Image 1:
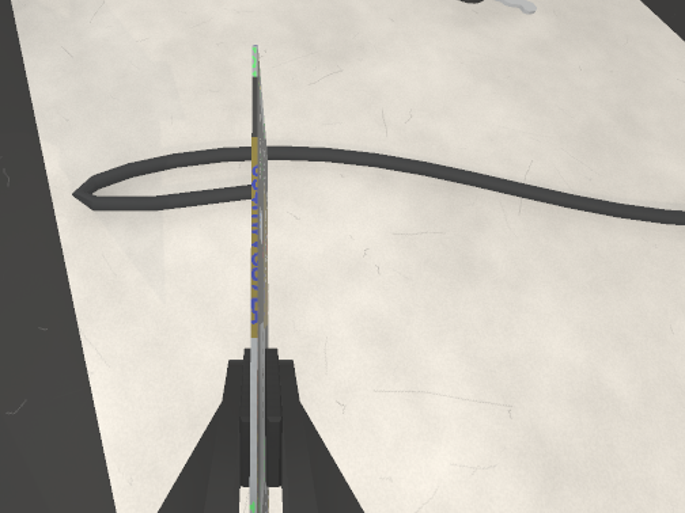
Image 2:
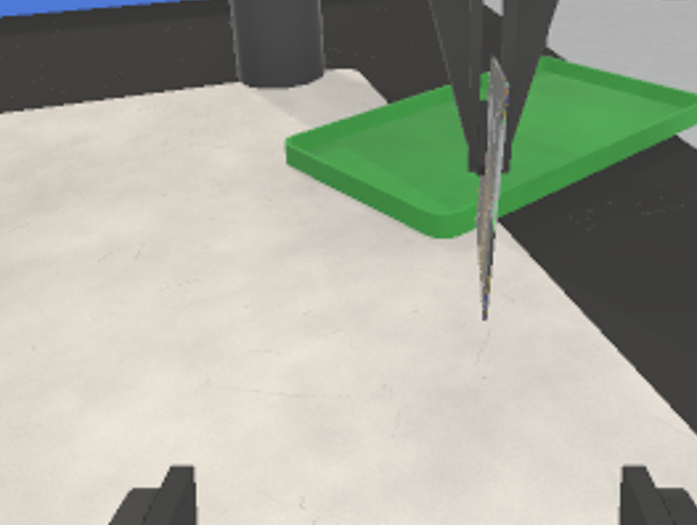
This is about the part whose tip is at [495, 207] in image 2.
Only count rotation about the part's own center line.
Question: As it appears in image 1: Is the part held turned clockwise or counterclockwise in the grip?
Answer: Counterclockwise
